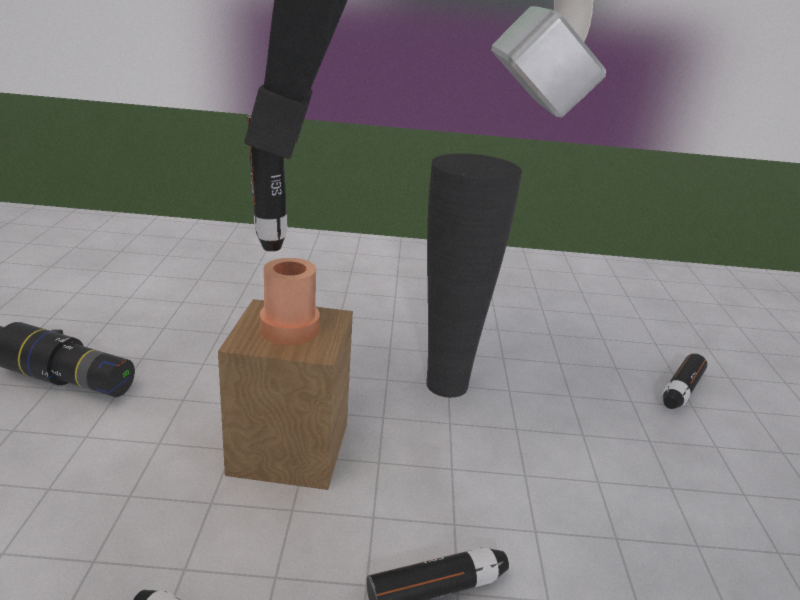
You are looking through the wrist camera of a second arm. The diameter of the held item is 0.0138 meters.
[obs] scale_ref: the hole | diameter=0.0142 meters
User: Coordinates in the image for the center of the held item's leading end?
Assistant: [272, 248]
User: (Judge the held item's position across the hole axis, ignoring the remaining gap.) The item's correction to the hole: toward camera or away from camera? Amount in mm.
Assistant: Toward camera, 8.9 mm.
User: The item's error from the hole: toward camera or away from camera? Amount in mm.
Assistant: Away from camera, 8.9 mm.
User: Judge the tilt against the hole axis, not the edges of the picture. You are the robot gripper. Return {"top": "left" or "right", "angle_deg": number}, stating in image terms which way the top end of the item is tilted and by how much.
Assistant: {"top": "left", "angle_deg": 2}
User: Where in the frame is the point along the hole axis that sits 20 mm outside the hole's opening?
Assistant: [290, 224]
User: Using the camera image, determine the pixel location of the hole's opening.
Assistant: [290, 268]
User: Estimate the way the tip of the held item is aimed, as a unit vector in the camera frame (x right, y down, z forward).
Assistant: [-0.04, 0.88, 0.47]
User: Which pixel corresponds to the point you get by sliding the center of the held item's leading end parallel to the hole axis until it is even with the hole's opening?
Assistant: [272, 259]
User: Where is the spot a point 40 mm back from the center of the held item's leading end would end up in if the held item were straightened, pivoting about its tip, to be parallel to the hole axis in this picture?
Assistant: [271, 157]
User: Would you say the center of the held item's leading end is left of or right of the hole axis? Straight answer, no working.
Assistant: left
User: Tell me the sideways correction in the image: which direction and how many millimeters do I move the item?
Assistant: Right, 7.6 mm
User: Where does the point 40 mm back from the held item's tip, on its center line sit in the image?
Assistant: [266, 157]
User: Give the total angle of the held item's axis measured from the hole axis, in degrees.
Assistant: 2 degrees
